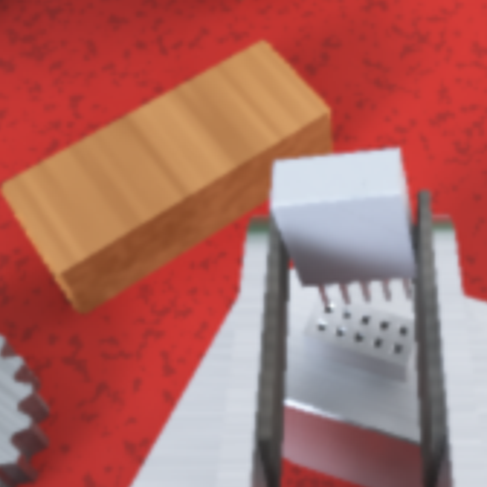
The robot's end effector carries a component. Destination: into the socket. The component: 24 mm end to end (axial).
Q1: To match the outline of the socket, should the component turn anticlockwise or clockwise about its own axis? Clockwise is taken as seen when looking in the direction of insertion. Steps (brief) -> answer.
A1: Across its leading end, its midline runs from (324, 295) to (411, 287)
Matched to the socket, that would run from (327, 282) to (409, 300)
So it's rolled about 19° anticlockwise
Answer: Clockwise

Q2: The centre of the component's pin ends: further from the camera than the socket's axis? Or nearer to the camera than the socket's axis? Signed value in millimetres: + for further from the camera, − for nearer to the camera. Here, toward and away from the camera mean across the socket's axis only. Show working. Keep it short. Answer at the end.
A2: Leading end at (368, 291), socket at (361, 328)
Gap along the axis ≈ 6.7 mm
Pushed straight in, it lands at (368, 314)
Its miss has a component of 13.1 px further from the camera
Scale that way ≈ 7.13 px/mm
Offset = 13.1 / 7.13 = 1.8 mm
Answer: 1.8

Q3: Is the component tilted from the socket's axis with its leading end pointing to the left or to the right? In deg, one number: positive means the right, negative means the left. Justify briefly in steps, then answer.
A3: Leading end at (368, 291)
20 mm back along its center line: (341, 197)
If it were straight, that would be at (366, 206)
The difference has a component of 24.6 px to the left
At about 9.28 px/mm, that's 24.6 / 9.28 = 2.7 mm
Its rear end leans asin(2.7 / 20) = 8° that way, so its leading end points to the right
Answer: 8

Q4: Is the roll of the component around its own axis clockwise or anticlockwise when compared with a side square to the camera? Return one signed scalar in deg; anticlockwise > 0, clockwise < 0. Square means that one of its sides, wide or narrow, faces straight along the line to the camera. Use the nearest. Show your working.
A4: Across its leading end, its midline runs from (324, 295) to (411, 287)
Square to the camera, that would run from (325, 303) to (410, 279)
So it's rolled about 13° clockwise
Answer: -13

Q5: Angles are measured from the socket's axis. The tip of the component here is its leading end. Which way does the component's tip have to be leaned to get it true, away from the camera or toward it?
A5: Away

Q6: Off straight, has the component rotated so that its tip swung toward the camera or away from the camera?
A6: Toward the camera

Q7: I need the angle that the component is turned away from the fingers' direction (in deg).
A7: 91°

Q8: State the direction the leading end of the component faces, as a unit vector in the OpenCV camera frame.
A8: [0.14, 0.63, 0.76]

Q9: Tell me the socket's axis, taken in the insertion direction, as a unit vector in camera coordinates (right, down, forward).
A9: [0.00, 0.59, 0.81]

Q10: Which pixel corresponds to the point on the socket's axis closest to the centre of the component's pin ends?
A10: (361, 305)

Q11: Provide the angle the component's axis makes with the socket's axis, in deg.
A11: 9°
